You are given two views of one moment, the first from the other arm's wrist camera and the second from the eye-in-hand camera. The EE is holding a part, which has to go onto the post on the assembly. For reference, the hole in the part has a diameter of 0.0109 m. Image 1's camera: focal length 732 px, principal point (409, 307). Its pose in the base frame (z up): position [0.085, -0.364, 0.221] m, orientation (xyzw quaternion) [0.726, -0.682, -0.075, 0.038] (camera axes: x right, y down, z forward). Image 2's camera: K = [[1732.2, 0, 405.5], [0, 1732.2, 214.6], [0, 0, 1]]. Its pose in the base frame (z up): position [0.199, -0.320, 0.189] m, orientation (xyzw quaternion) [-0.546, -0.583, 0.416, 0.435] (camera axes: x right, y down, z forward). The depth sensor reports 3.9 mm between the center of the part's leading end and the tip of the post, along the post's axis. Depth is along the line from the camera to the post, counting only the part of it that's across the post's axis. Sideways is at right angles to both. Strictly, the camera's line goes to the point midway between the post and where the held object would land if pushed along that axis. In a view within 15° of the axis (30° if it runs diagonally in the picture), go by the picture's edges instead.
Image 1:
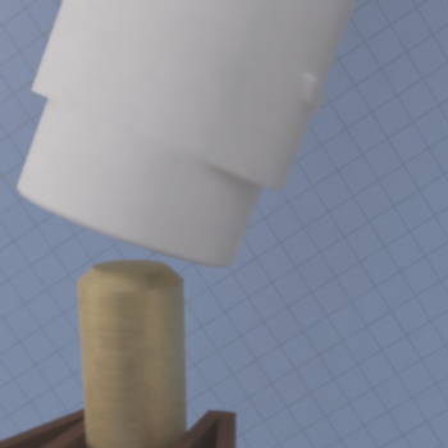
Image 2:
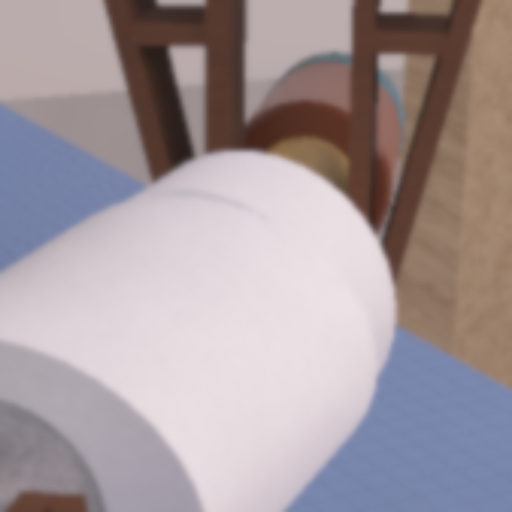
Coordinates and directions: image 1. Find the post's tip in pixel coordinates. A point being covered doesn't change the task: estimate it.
(130, 266)

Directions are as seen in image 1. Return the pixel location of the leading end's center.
(130, 228)

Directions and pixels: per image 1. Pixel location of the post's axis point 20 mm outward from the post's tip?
(122, 61)

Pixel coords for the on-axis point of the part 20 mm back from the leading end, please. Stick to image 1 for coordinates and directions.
(199, 41)

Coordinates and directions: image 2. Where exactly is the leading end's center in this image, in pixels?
(259, 290)

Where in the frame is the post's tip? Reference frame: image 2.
(265, 275)

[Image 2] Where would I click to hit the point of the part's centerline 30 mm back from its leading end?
(40, 474)

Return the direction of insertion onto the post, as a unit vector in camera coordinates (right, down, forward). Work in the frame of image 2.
[0.02, -0.19, 0.98]

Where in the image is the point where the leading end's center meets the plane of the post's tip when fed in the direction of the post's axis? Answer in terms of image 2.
(265, 278)

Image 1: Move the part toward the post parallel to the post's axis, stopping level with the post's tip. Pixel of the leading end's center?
(132, 265)

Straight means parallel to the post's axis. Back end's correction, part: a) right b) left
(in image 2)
a

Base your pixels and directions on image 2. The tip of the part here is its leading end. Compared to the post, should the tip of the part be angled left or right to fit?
Left.

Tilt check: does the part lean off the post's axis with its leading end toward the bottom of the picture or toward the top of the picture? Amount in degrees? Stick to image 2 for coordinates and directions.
up, 8 degrees

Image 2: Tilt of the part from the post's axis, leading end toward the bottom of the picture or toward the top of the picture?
up

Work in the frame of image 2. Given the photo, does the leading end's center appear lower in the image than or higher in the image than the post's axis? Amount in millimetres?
lower, 0.2 mm
